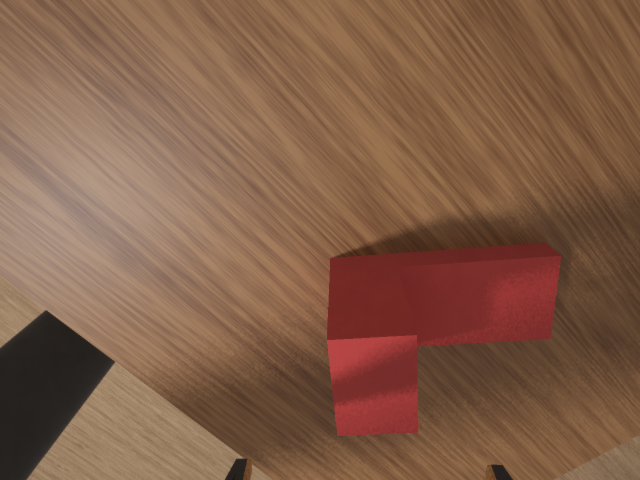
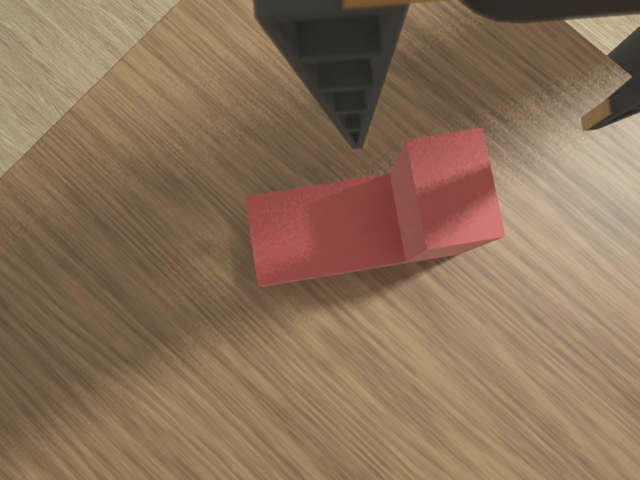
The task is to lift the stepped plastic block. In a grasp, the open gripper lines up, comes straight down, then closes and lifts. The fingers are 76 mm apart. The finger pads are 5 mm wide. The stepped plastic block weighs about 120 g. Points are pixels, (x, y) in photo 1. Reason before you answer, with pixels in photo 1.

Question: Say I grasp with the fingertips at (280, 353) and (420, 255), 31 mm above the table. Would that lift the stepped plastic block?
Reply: Way in: clear.
The fingers overlap it by 36 mm from their tips.
They meet a corner or a slope.
That's too steep for friction to hold.
Answer: No
